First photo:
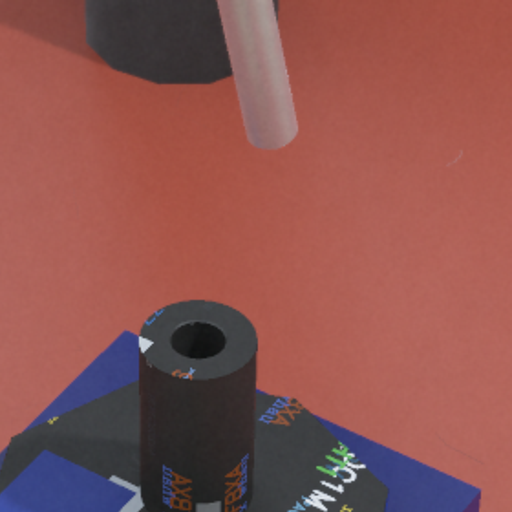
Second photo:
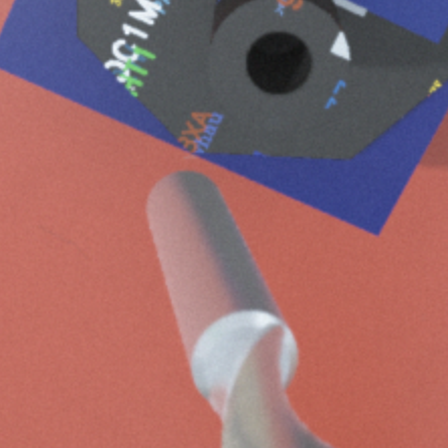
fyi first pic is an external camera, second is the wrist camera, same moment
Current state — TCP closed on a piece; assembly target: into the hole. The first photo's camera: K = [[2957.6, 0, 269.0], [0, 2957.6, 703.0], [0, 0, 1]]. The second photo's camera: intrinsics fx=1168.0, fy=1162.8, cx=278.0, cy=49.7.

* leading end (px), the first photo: x=273, y=135
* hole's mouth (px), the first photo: x=198, y=339
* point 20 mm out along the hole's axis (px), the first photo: x=199, y=272
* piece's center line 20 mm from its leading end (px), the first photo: x=258, y=63
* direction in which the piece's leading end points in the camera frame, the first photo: [0.16, 0.61, 0.78]
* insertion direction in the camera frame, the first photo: [-0.03, 0.66, 0.75]
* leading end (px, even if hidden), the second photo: x=184, y=204
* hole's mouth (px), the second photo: x=278, y=64
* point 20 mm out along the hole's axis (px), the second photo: x=281, y=96
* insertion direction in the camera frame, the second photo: [-0.02, -0.27, 0.96]
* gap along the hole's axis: 55.8 mm
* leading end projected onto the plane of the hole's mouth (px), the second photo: x=200, y=90
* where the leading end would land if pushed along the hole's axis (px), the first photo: x=266, y=330

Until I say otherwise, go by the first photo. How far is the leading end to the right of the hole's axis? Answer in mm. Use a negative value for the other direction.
15.6

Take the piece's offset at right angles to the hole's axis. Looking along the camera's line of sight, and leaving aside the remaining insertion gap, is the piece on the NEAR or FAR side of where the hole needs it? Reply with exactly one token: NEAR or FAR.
FAR

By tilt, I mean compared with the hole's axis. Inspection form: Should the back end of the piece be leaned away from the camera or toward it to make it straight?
The back end should be leaned 3.5° away from the camera.

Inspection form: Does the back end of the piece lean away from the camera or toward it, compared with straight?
The back end leans 3.5° toward the camera.

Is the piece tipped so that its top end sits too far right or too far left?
left

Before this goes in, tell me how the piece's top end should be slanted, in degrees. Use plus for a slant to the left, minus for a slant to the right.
-10.7°

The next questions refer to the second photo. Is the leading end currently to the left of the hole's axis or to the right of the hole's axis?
left

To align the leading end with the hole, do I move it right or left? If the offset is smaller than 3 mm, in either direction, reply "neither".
right
